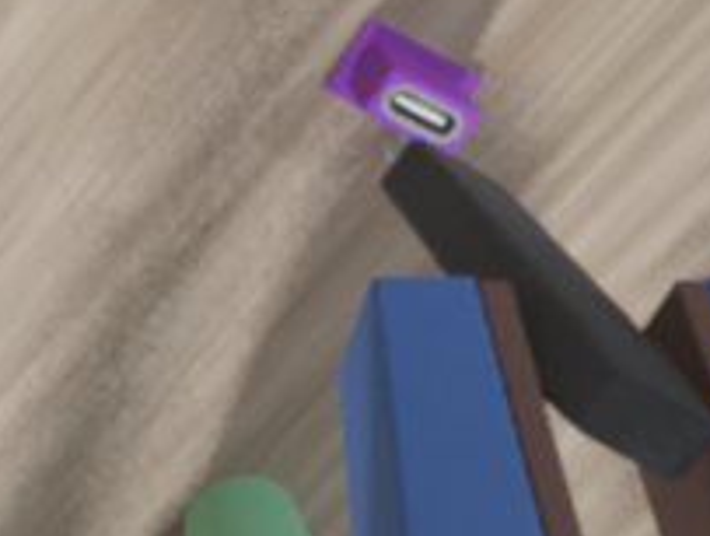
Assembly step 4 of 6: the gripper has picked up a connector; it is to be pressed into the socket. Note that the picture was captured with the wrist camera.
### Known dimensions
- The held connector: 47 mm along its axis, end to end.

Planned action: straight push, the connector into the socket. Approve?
Not yet. Swing the connector's tail end 3° left and 4° down in the image, pivoting on its tip. Turn it 3° counterclockwise, as seen from its tail end. Move the connector 5 mm right and 2 mm down in the image. Then push it straight in.
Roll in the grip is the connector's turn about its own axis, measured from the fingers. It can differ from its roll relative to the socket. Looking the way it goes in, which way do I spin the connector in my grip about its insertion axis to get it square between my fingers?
Counterclockwise
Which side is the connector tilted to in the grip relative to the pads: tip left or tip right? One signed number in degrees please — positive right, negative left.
-3
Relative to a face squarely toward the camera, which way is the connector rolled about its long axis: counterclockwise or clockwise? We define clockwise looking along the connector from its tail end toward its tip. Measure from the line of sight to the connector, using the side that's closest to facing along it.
Counterclockwise
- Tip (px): (416, 157)
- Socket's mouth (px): (422, 113)
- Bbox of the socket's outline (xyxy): [389, 91, 455, 135]
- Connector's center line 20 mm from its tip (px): (494, 247)
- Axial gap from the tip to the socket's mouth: 14 mm
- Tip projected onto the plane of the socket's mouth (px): (381, 98)
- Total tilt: 5°
